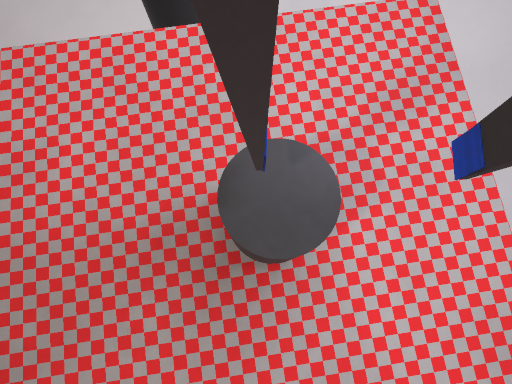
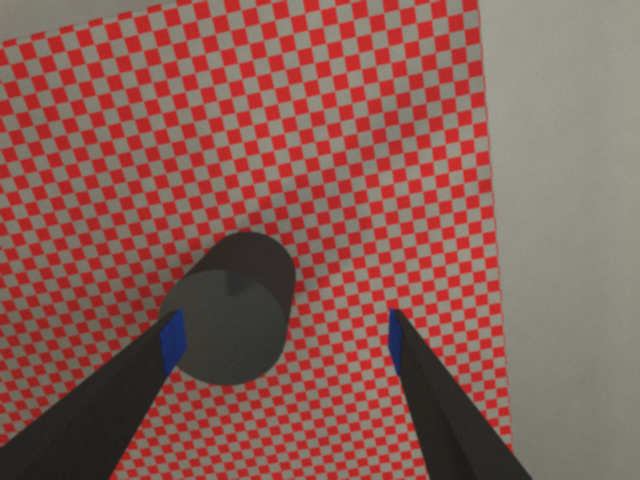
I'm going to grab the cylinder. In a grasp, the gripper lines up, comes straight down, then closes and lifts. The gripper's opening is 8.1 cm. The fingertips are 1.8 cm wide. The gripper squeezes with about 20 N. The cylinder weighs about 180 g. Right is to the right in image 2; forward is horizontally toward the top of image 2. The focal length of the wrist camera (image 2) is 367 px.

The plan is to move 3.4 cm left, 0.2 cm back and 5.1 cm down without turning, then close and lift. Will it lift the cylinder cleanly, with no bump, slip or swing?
Yes

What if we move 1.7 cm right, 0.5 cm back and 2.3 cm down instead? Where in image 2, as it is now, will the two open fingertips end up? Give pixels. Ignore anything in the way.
(240, 313) and (415, 312)

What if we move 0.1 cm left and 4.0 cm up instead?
(131, 397) and (409, 396)

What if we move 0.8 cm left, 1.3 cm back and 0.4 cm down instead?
(172, 351) and (365, 350)

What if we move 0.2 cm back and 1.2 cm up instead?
(174, 350) and (395, 349)

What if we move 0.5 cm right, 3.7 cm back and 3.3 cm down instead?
(224, 361) and (383, 360)

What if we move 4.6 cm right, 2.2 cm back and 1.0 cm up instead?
(299, 392) and (508, 391)

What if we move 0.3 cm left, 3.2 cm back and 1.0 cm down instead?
(193, 381) and (374, 380)

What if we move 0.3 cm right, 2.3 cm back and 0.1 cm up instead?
(196, 379) and (393, 378)
